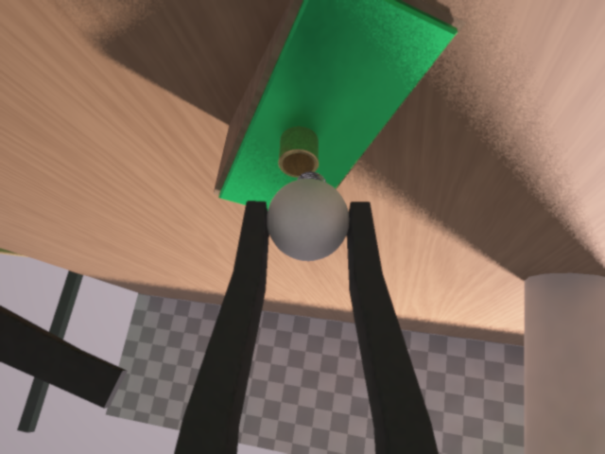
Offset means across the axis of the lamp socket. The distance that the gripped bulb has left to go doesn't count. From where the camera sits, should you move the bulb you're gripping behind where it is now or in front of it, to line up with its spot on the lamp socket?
In front
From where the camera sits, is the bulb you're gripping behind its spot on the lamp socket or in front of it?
Behind
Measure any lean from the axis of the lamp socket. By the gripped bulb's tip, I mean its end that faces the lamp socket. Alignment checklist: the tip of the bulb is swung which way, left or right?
right
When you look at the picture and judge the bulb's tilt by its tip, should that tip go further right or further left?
The tip should go further left.
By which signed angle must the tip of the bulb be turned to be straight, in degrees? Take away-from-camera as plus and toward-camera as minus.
-25°
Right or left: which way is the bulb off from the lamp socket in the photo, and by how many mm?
Right, 5.0 mm
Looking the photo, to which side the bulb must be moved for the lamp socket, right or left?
Left
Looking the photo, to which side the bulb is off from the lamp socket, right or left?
Right
